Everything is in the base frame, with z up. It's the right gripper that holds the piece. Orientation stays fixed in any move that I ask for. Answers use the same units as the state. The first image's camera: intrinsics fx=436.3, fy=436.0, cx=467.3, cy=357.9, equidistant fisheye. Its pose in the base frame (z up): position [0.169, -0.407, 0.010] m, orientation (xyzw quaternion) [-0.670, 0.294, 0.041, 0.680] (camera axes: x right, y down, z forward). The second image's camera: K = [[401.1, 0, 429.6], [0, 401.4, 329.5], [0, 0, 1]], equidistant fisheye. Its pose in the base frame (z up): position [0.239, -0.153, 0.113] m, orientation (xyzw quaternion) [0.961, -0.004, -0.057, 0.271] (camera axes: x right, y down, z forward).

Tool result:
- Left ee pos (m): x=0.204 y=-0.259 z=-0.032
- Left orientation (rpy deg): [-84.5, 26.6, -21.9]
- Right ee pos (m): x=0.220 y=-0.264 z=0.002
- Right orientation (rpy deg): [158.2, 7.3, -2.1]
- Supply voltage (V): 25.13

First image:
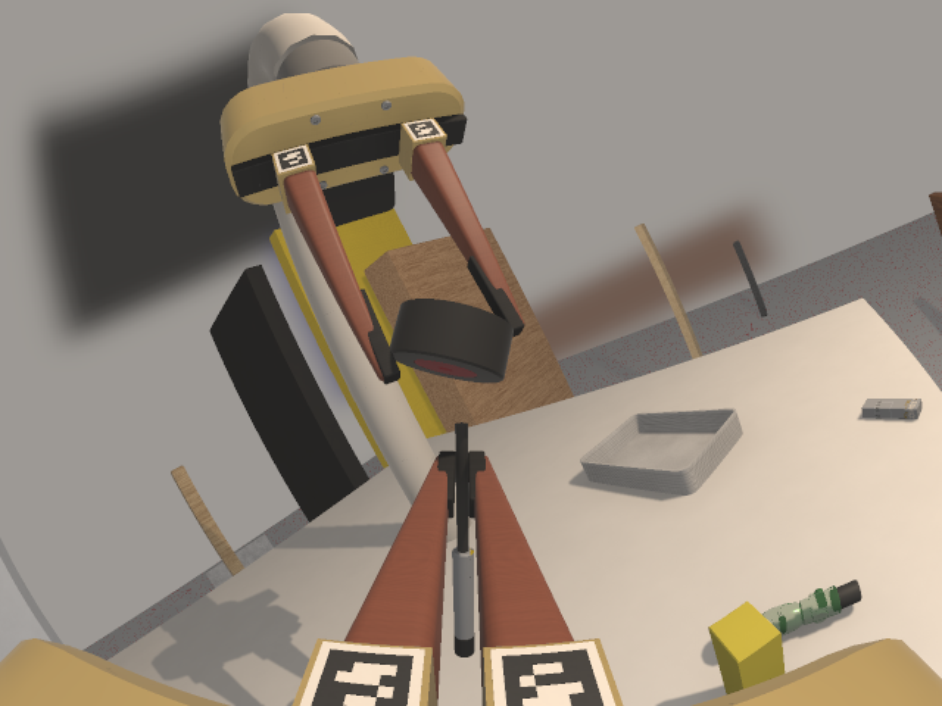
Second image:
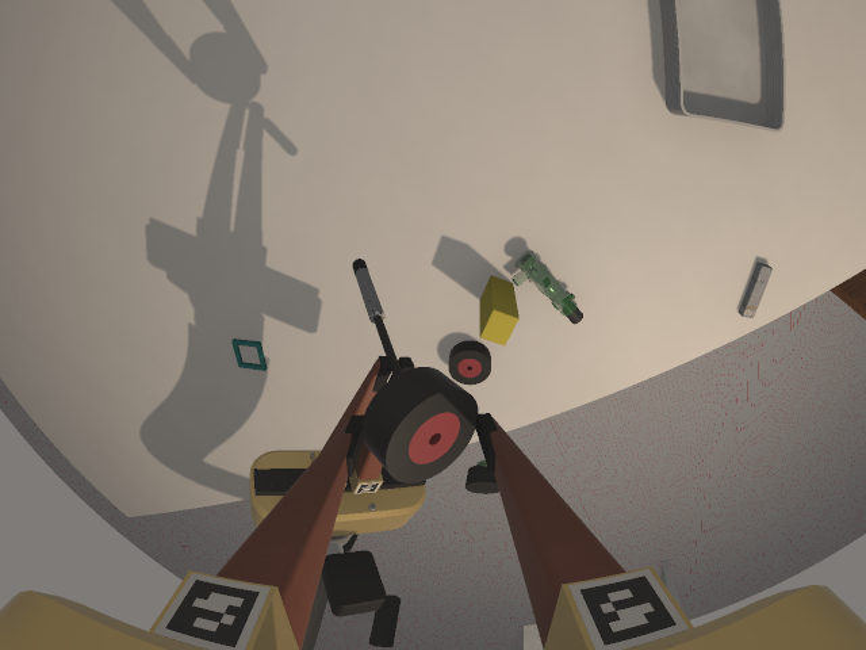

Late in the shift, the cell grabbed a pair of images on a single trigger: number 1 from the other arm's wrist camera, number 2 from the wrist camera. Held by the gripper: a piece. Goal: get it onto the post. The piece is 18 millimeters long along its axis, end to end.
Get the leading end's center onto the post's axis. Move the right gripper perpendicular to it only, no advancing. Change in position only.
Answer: x=0.002 y=-0.007 z=-0.003

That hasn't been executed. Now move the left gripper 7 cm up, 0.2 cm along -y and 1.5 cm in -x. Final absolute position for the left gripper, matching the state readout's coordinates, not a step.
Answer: x=0.189 y=-0.261 z=0.038
